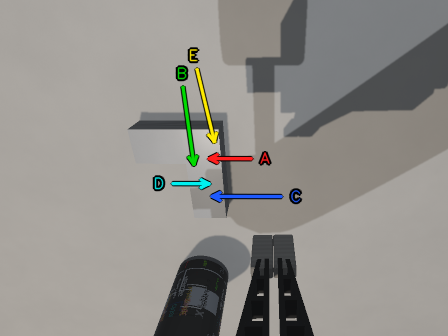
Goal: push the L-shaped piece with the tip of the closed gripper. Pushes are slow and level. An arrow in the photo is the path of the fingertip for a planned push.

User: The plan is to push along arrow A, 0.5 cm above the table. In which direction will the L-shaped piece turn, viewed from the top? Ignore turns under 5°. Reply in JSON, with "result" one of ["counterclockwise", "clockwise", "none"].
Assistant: {"result": "none"}
